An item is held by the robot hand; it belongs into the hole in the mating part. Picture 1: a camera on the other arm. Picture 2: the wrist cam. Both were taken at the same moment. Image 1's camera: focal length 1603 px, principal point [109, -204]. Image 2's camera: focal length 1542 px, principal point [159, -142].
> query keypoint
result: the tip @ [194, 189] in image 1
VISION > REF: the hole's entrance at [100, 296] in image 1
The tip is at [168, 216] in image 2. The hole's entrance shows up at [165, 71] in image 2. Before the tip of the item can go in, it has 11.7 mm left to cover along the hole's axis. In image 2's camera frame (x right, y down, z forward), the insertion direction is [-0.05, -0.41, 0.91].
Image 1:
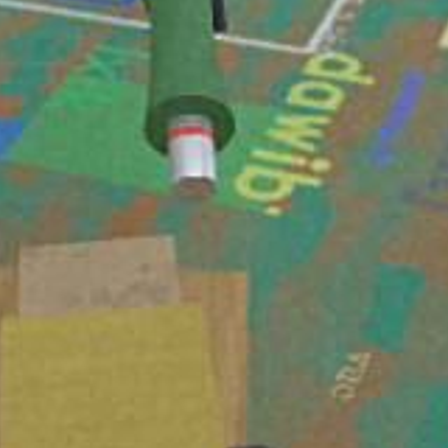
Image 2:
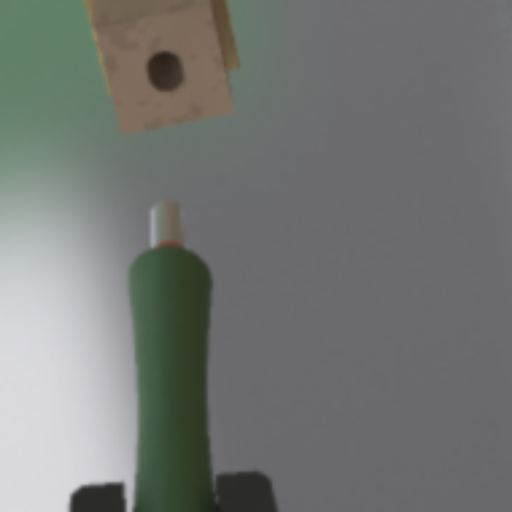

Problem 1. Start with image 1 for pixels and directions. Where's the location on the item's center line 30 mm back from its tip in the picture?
[180, 17]
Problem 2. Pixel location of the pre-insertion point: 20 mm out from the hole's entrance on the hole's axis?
[90, 167]
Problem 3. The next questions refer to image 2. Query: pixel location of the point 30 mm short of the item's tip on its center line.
[173, 448]
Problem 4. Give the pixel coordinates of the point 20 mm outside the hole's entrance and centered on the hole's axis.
[177, 182]
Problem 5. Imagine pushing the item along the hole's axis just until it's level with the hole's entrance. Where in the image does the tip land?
[162, 151]
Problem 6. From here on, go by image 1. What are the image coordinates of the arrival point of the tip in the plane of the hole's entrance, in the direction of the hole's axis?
[207, 266]
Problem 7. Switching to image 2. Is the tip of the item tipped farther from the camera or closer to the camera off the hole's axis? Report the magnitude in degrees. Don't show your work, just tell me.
closer, 3°
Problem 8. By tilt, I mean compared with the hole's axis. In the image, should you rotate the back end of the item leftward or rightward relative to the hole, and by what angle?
Rightward, 3°
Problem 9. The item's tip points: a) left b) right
b
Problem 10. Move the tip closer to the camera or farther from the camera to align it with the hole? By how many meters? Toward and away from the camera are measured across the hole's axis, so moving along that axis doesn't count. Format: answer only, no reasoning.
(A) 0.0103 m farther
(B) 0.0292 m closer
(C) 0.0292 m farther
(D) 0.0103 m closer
D
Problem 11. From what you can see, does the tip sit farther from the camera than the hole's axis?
yes
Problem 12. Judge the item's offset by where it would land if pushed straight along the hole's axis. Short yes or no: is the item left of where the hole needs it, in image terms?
Yes
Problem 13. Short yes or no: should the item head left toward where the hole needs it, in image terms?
No
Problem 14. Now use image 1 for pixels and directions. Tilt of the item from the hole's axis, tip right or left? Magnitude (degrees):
left, 3°
